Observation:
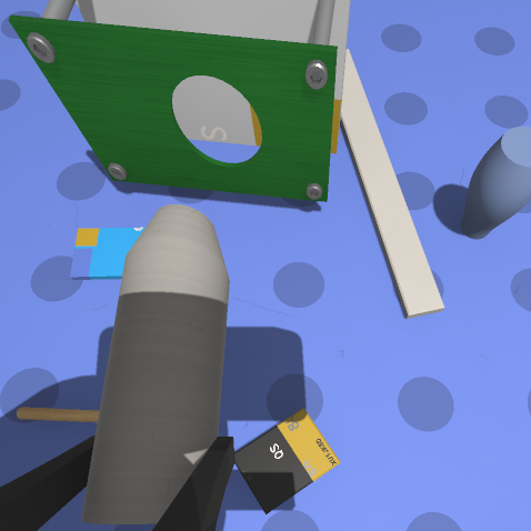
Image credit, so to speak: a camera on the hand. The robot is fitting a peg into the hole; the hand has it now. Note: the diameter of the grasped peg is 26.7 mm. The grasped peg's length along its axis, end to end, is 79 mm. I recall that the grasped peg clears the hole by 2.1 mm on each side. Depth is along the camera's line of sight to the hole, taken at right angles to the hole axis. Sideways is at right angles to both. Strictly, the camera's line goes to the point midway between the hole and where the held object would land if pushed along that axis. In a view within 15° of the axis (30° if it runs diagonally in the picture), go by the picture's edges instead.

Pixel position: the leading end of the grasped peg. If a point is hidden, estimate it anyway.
(185,226)
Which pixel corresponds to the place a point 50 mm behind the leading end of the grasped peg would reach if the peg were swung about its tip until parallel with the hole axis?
(145,393)
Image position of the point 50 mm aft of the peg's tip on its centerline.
(165,394)
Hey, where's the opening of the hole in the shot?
(217,127)
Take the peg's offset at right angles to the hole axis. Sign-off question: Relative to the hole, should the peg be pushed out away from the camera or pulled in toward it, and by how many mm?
Out away from the camera, 8.5 mm
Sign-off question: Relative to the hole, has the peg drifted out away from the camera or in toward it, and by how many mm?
In toward the camera, 8.5 mm
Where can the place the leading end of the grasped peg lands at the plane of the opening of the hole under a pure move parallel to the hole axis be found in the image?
(216,100)
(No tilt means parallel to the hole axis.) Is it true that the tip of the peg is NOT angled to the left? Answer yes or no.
no
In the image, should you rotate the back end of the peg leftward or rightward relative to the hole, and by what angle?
Leftward, 5°
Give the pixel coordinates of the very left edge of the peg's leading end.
(155,216)
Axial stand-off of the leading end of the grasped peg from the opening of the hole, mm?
49.0 mm
